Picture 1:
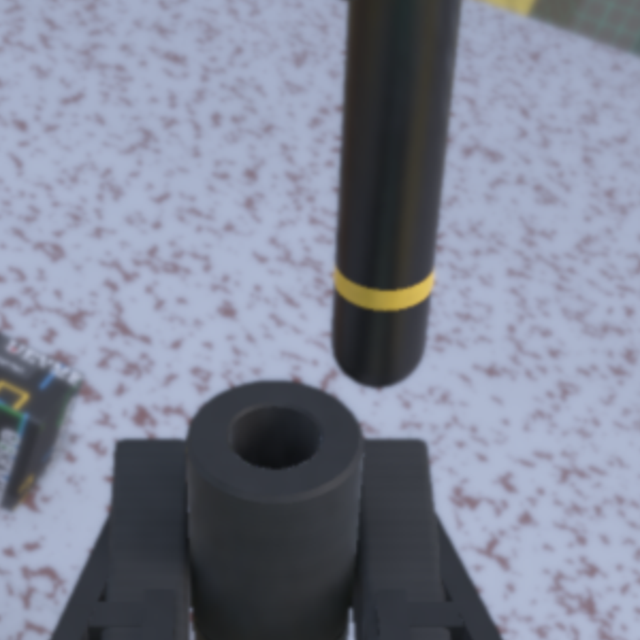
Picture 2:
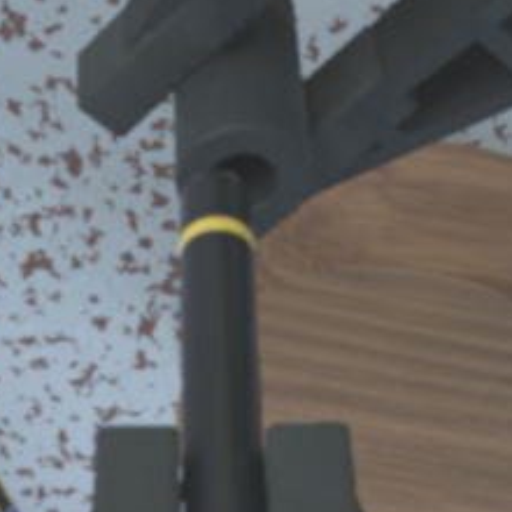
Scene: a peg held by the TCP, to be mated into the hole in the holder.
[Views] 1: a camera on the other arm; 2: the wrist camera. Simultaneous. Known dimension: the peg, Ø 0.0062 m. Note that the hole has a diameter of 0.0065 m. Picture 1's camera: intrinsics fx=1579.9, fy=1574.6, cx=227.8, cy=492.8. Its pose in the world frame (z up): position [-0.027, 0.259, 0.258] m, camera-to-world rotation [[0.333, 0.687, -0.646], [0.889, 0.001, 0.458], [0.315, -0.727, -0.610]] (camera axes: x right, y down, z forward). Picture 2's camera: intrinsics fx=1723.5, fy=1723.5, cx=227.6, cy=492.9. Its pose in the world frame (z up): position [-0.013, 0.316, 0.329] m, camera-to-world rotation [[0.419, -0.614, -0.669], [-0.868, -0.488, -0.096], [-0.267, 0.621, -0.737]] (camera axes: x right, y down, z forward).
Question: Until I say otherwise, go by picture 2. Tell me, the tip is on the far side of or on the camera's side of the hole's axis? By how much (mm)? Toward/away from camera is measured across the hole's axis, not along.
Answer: camera's side, 6.5 mm

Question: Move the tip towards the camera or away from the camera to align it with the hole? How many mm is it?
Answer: away, 6.5 mm

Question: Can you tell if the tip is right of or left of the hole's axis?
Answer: left

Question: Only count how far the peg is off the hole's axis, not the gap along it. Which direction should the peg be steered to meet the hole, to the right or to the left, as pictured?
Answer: It should be steered to the right.

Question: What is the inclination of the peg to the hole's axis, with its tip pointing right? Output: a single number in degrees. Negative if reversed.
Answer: 0

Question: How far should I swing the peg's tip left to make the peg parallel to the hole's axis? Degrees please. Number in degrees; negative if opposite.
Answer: 0

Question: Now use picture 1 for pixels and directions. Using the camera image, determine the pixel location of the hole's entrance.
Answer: (275, 434)

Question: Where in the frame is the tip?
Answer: (375, 376)

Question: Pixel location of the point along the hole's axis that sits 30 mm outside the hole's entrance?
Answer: (282, 55)

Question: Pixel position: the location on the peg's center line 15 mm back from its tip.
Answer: (390, 185)

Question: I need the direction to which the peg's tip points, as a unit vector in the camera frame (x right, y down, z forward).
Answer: [0.01, 0.70, 0.71]

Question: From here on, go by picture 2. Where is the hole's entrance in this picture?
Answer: (243, 182)

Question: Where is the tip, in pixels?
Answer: (215, 182)

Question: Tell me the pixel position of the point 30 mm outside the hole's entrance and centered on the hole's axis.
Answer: (257, 421)

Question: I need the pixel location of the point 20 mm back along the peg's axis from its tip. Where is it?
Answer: (220, 347)

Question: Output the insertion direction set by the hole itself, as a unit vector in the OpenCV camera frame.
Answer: [-0.03, -0.76, 0.65]

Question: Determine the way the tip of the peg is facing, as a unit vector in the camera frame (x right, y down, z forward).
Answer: [-0.02, -0.76, 0.64]

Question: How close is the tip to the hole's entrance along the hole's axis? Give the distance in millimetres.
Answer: 7.8 mm

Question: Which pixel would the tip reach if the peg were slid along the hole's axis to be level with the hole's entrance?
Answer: (212, 126)

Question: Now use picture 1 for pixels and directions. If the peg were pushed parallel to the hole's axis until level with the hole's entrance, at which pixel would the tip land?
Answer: (368, 460)

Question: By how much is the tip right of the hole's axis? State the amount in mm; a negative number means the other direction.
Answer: +6.6

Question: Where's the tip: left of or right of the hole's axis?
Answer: right
